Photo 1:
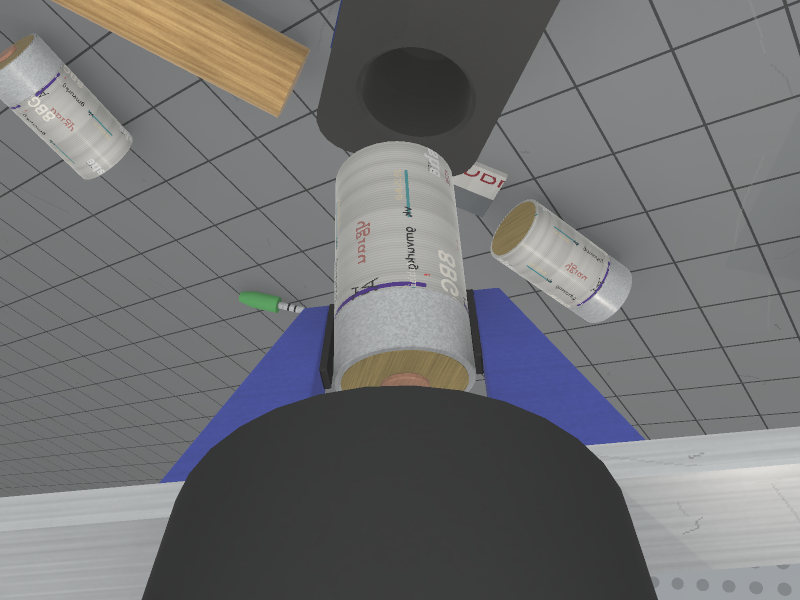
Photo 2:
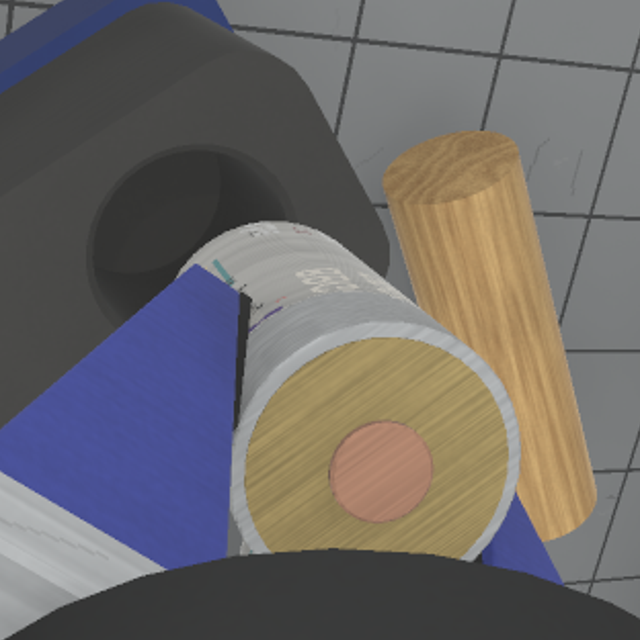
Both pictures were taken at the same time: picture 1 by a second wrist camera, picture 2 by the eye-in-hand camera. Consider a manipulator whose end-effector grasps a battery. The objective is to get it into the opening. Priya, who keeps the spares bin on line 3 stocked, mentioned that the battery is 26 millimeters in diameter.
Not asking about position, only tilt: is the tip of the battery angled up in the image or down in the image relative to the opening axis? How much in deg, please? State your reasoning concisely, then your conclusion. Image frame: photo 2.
Tip at [270, 329]
50 mm back along its center line: [379, 469]
If it were straight, that would be at [454, 523]
The difference has a component of 63.8 px up in the image
At about 10.12 px/mm, that's 63.8 / 10.12 = 6.3 mm
Its back end leans asin(6.3 / 50) = 7° that way, so its tip points down in the image
So: down, 7°

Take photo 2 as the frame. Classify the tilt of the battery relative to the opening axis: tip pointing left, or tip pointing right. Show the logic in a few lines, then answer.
Tip at [270, 329]
50 mm back along its center line: [379, 469]
If it were straight, that would be at [454, 523]
The difference has a component of 73.8 px left
At about 10.67 px/mm, that's 73.8 / 10.67 = 6.9 mm
Its back end leans asin(6.9 / 50) = 8° that way, so its tip points right
So: right
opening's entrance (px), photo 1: [415, 97]
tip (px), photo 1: [394, 183]
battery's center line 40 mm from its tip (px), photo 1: [402, 337]
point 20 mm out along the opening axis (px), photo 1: [403, 155]
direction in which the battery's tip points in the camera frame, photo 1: [-0.04, -0.82, 0.57]
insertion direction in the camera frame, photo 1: [0.14, -0.82, 0.55]
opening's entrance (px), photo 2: [195, 252]
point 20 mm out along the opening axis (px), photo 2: [241, 300]
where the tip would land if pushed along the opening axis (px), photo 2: [200, 256]
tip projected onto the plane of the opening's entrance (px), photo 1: [411, 97]

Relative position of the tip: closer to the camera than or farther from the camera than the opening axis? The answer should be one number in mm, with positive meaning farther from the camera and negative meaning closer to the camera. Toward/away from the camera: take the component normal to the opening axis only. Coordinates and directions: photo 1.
0.2
